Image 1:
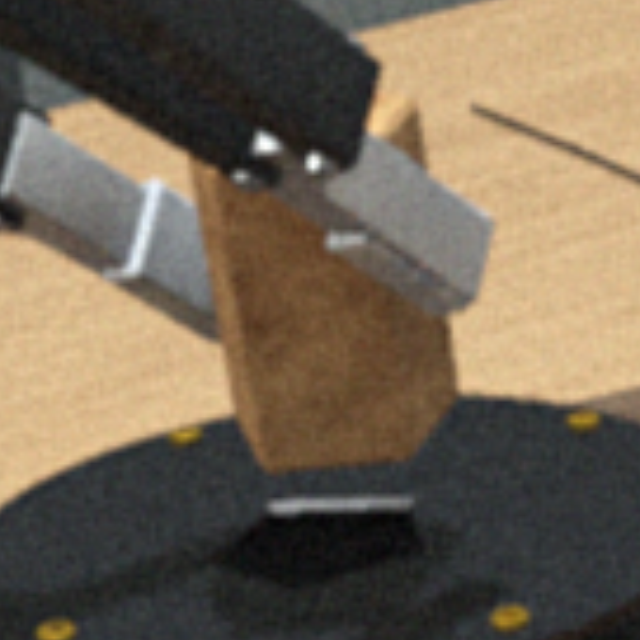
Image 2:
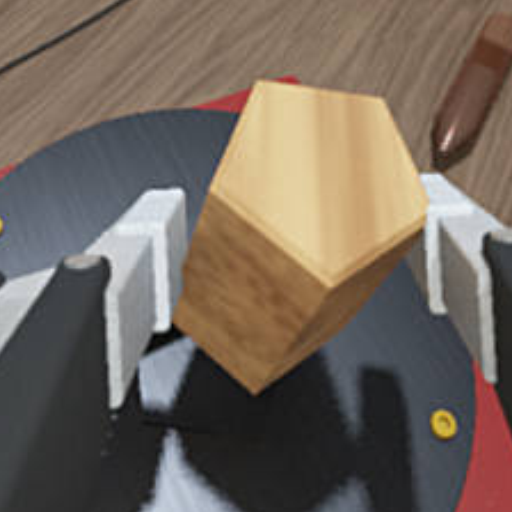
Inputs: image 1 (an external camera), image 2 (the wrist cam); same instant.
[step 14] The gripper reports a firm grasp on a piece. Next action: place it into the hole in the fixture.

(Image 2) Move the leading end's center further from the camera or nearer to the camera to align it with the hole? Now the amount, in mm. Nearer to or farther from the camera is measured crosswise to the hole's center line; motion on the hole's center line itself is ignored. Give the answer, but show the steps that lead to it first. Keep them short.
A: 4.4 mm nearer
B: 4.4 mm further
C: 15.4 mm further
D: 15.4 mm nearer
Image 2: leading end at [255, 295], hole at [212, 350]
Image 1: leading end at [345, 425], hole at [321, 539]
Let g be the gap along the axis, d the offset away from image 2's camera, and s the offset to the right in image 2
s ≈ 5.2 mm
In image 2 it looks 12.4 mm out along the axis: 0.42 g + 0.91 d - 0.03 s = 12.4
In image 1 it looks 18.1 mm out along the axis: 0.93 g + 0.19 d - 0.32 s = 18.1
Solving: g = 20.4 mm, d = 4.4 mm
Answer: A

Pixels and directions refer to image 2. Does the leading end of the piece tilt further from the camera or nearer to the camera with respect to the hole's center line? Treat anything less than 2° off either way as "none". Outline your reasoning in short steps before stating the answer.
If it were straight, the piece would be seen about 29° from end-on
It's seen about 25° from end-on
Its back end leans 29 - 25 = 4° nearer to the camera, so its leading end points further from the camera
Answer: Further

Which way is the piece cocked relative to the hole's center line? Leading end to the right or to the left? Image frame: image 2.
Left
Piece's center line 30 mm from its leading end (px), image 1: [318, 259]
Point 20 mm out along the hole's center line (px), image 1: [305, 428]
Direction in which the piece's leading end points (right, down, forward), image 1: [0.05, 0.85, 0.52]
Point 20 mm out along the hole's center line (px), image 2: [225, 307]
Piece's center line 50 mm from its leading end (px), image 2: [321, 176]
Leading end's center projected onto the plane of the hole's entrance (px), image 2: [240, 338]
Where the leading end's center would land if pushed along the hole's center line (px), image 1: [361, 539]
